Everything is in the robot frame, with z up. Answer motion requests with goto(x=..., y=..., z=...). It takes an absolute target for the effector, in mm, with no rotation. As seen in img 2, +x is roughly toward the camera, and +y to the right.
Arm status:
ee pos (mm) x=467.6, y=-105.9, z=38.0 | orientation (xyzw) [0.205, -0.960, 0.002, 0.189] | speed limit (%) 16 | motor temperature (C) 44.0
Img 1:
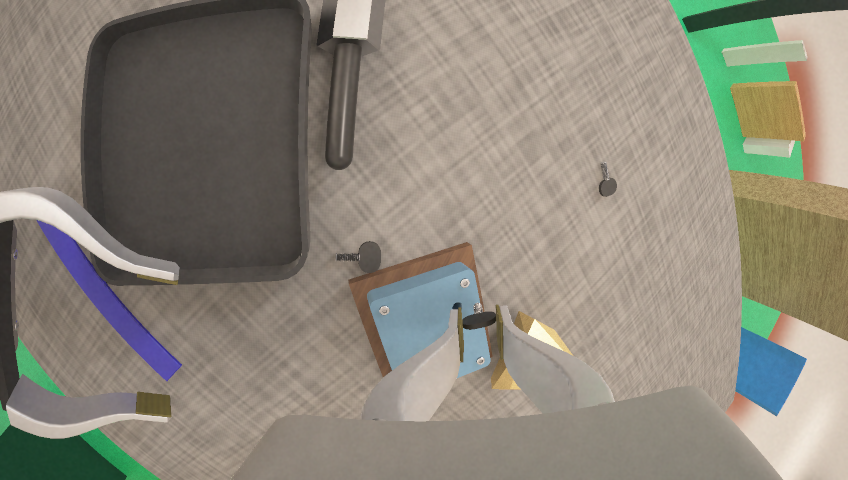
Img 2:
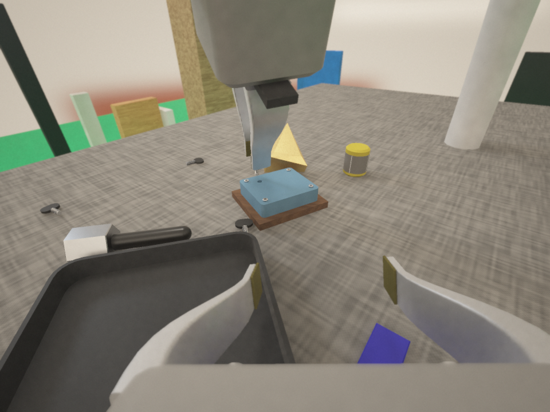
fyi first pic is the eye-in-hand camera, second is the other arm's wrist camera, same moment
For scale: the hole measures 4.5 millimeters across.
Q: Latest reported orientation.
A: [0.205, -0.960, 0.002, 0.189]
